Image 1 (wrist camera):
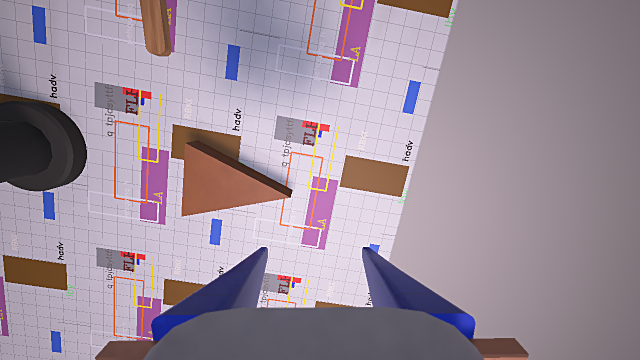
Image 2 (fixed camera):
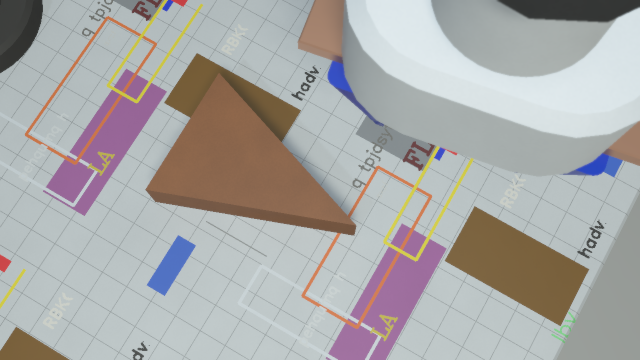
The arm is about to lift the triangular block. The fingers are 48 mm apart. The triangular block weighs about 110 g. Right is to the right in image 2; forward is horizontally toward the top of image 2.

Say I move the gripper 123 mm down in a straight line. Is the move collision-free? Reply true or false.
true
